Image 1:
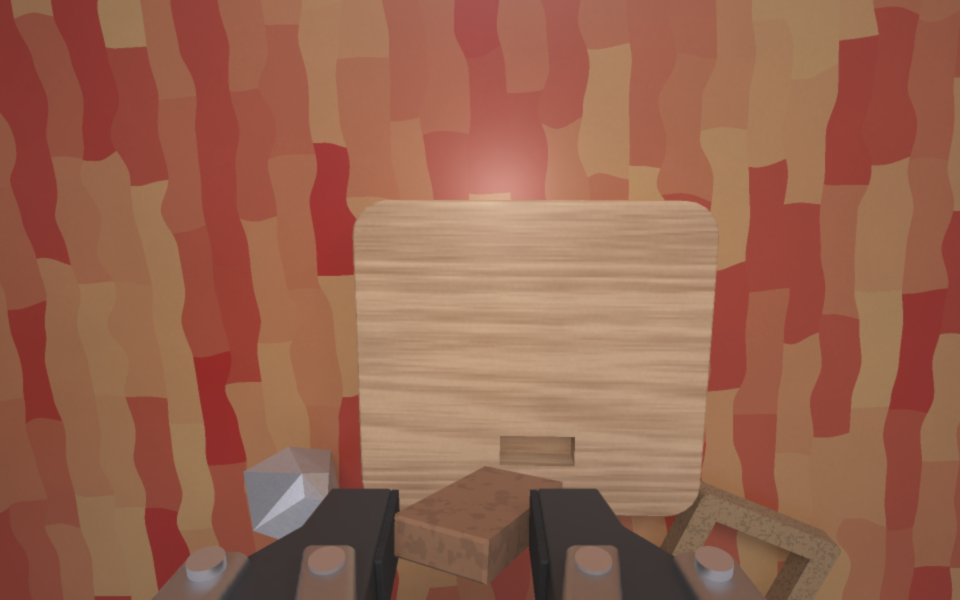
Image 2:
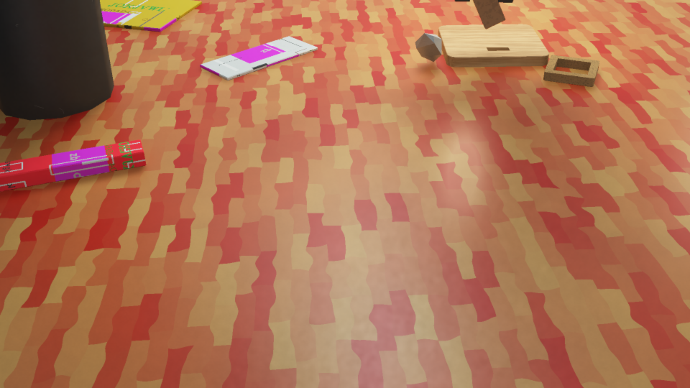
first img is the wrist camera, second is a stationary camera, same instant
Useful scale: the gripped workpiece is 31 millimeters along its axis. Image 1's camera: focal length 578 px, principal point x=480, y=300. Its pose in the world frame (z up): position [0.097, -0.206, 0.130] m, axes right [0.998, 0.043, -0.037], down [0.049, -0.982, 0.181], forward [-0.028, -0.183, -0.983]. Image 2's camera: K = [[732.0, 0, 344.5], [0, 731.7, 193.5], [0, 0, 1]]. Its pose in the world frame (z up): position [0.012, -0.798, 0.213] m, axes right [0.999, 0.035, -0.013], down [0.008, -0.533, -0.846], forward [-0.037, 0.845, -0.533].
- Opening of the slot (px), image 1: x=537, y=451
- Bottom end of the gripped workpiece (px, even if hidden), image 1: x=522, y=489
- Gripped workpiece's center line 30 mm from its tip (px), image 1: x=440, y=546
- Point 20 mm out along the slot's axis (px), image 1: x=543, y=497
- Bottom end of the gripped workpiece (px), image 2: x=495, y=24
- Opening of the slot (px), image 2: x=498, y=49
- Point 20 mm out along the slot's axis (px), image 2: x=500, y=23
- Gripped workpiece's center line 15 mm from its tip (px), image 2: x=487, y=5
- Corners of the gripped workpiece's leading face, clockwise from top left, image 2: x=485, y=28, x=504, y=19, x=505, y=20, x=486, y=29
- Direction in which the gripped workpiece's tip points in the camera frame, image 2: [0.45, 0.83, 0.33]
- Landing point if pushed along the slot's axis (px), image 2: x=492, y=48
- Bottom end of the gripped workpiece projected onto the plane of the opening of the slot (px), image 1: x=519, y=446

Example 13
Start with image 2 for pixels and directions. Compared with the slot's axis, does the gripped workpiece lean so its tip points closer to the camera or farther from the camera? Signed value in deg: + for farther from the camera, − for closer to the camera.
-4.9

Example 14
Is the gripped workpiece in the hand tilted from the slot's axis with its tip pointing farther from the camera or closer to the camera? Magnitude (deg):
Closer, 4.9°

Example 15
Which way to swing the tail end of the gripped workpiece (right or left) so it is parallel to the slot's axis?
Right

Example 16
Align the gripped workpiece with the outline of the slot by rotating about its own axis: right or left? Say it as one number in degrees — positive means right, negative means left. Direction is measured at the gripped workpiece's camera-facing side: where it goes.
0.0
